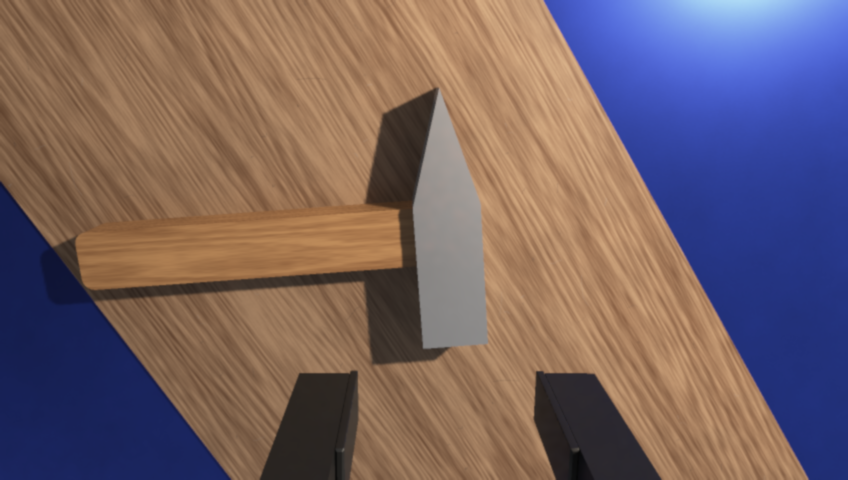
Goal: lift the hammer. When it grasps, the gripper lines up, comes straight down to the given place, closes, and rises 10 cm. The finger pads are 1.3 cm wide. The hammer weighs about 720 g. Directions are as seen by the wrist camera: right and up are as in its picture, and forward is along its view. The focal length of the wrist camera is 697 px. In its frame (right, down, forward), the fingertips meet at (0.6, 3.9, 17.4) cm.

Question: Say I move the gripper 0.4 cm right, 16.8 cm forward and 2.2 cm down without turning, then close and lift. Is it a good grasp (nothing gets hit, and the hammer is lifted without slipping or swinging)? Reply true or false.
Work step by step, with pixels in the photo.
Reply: Open fingertips: (399, 363) and (488, 363)
Their height above the table: 1.6 cm
Way in: clear.
Between the pads: nothing. They close 0.7 cm to the side of it.
Answer: false
